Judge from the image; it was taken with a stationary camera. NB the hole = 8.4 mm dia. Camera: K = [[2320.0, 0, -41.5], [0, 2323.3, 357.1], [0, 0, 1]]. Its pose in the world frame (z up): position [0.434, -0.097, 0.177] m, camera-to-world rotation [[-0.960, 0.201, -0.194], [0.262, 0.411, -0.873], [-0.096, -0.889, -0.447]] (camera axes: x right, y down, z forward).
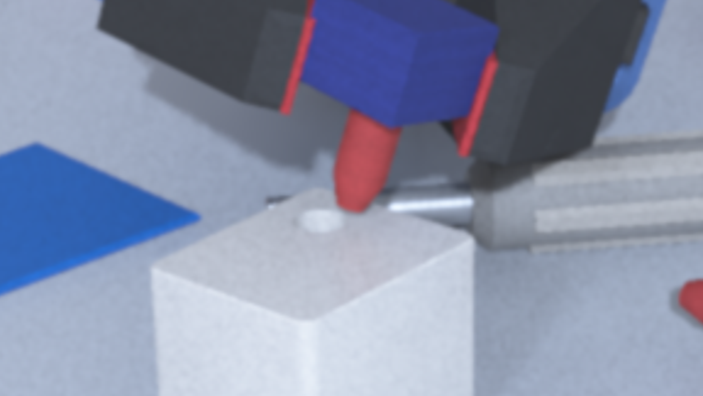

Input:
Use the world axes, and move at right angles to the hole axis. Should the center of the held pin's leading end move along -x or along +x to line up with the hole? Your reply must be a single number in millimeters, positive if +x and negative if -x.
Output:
4.1
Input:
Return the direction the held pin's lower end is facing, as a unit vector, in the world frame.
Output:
[0.28, -0.08, -0.96]
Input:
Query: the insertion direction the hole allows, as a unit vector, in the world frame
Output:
[0.00, 0.00, -1.00]
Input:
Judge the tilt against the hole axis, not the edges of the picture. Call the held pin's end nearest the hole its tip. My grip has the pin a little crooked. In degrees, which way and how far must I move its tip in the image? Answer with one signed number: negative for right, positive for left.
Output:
-17°
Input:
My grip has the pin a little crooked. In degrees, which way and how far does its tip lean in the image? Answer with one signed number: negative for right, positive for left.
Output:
17°
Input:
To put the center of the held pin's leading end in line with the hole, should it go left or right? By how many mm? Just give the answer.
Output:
Left, 4.7 mm
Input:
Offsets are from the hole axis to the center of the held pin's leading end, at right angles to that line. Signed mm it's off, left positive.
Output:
-4.7 mm
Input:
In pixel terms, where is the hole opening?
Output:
(319, 220)
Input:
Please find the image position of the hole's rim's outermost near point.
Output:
(319, 232)
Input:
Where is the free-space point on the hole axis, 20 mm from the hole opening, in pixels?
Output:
(316, 97)
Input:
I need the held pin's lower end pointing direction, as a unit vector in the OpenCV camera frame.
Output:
[-0.20, 0.88, 0.44]
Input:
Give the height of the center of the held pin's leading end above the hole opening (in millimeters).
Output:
2.6 mm
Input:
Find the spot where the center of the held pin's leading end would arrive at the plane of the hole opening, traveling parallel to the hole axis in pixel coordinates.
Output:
(350, 221)
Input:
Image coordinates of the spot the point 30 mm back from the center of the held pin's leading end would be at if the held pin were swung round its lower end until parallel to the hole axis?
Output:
(346, 15)
